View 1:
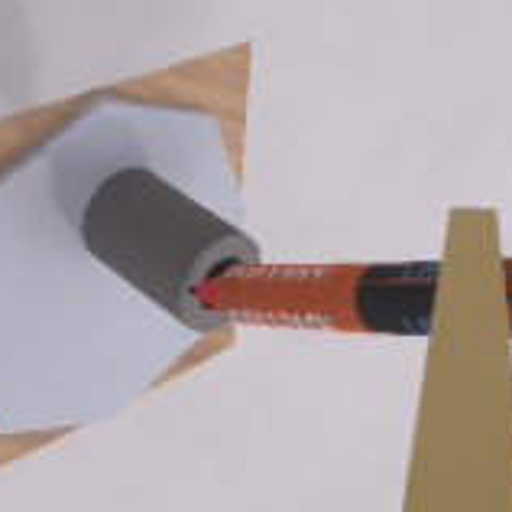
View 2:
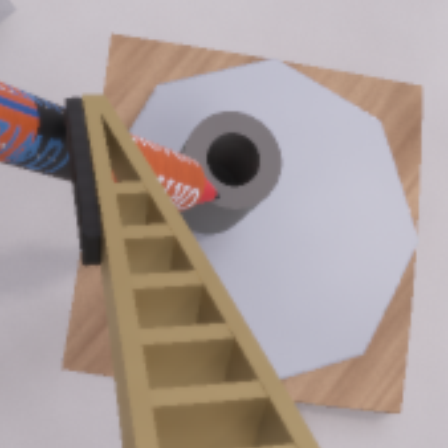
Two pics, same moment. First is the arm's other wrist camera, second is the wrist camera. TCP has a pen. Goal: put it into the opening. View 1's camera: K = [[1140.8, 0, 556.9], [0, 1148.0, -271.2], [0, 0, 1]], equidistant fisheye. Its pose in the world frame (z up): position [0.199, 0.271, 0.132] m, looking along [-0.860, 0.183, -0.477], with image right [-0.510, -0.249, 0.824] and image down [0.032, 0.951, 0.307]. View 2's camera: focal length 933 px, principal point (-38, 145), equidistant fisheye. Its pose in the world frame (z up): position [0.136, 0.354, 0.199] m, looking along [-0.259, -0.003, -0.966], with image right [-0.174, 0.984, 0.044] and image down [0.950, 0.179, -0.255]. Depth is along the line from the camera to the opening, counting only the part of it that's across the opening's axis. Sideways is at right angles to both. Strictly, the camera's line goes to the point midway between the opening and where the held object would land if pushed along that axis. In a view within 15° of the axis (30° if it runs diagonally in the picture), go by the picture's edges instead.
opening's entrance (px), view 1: (221, 283)
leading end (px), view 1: (190, 290)
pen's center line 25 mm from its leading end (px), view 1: (269, 295)
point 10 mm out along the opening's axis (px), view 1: (264, 311)
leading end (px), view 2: (217, 196)
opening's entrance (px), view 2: (233, 159)
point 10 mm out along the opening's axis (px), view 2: (245, 145)
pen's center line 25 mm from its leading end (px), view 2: (162, 177)
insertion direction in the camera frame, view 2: [0.06, 0.27, 0.96]
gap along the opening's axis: 0.4 mm
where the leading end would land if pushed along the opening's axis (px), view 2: (217, 196)
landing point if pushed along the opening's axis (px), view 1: (188, 289)
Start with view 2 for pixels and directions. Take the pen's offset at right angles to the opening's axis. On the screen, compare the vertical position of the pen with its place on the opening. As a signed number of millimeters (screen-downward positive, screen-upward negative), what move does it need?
-7.3 mm
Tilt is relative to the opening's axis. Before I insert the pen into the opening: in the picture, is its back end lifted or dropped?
Dropped
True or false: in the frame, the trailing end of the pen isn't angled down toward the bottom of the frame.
False
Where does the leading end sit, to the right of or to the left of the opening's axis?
left
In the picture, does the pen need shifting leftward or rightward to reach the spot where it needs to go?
It needs shifting rightward.
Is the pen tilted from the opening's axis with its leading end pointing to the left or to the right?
right
